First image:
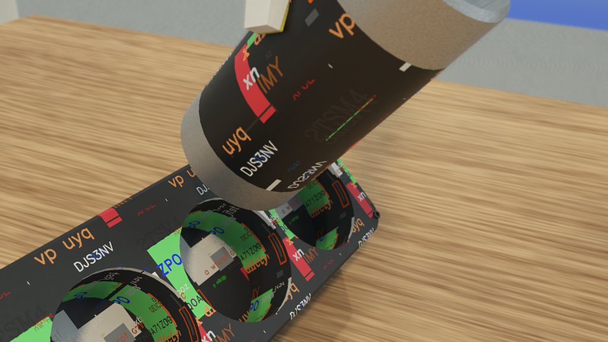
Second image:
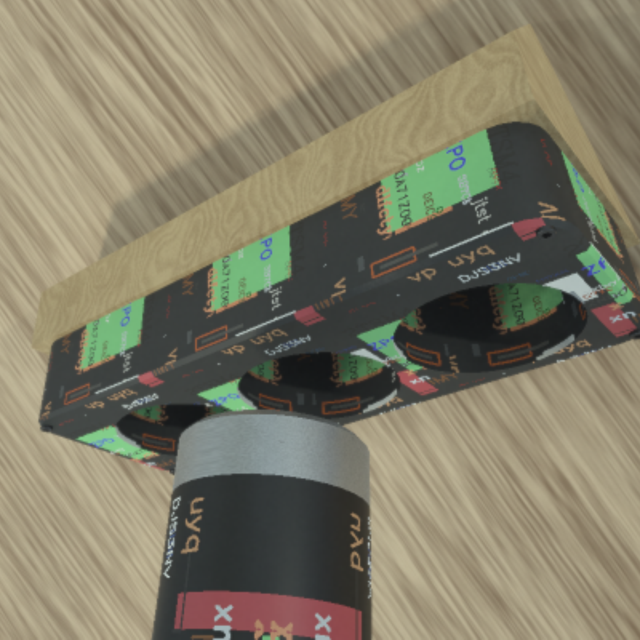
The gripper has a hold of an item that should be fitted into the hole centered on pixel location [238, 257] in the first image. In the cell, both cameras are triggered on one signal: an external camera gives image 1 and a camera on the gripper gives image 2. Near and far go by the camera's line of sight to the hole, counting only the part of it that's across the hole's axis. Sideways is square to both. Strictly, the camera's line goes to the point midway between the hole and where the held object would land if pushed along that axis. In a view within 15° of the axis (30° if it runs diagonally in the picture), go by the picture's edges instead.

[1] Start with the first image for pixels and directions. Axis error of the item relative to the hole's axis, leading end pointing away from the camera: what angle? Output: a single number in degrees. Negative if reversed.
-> 3
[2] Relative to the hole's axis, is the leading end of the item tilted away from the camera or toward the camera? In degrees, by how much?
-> 3° away
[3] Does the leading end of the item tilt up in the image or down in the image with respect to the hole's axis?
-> down
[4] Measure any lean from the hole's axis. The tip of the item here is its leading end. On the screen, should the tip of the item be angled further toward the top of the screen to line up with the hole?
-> Yes
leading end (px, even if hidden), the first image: [240, 152]
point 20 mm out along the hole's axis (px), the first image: [268, 236]
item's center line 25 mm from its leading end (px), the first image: [276, 116]
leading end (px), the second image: [274, 443]
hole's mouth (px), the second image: [318, 389]
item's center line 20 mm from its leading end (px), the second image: [269, 521]
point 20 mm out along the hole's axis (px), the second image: [321, 450]
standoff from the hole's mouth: 27.8 mm
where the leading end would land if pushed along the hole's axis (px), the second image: [272, 349]
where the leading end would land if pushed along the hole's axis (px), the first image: [201, 186]
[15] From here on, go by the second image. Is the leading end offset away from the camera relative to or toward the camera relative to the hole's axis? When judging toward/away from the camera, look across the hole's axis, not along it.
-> toward
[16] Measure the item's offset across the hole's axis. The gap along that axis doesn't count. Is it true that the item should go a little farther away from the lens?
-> Yes
